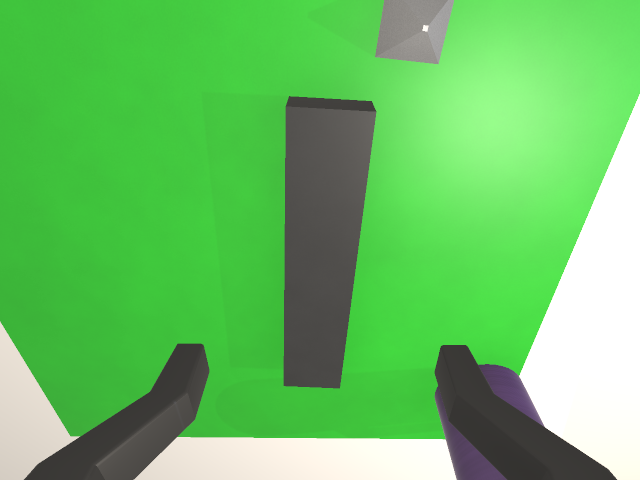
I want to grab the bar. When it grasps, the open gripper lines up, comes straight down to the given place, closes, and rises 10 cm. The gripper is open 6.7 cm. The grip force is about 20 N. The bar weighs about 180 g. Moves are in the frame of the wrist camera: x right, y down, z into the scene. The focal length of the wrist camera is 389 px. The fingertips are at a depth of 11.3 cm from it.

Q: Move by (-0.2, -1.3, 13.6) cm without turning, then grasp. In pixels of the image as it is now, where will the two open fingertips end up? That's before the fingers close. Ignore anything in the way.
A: (265, 274) and (370, 274)

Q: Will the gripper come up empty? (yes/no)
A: no
